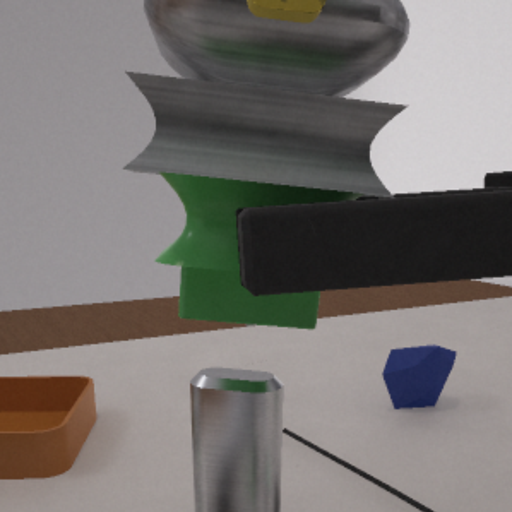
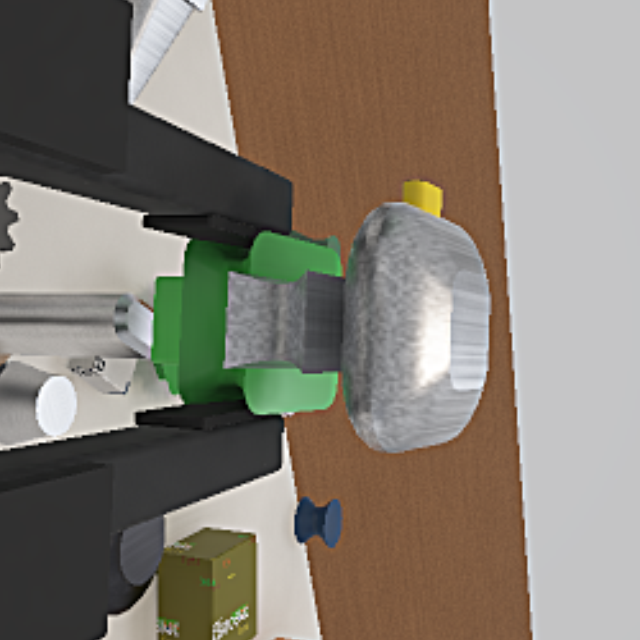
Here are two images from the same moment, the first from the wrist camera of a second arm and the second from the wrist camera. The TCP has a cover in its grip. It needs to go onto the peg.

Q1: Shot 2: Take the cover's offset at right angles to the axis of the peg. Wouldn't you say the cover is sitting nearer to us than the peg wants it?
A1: Yes

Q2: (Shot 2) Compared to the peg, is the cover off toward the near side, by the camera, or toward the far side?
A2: Toward the near side, 2 mm.

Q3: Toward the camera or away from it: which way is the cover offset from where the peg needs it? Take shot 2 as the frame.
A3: Toward

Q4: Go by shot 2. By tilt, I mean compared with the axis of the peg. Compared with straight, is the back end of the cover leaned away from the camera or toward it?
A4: Toward the camera

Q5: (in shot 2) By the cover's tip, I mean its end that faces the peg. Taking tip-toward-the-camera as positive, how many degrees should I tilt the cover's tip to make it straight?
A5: 5 degrees

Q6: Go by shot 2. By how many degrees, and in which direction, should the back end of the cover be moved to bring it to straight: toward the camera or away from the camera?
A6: 5°, away from the camera

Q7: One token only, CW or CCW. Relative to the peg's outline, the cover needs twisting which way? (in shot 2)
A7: CW

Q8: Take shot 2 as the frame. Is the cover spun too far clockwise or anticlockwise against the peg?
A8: anticlockwise

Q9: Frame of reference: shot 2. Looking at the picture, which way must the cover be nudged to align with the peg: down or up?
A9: Down

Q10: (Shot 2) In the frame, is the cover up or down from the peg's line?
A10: It's up from the line in the frame.

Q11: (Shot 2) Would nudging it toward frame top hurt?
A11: Yes
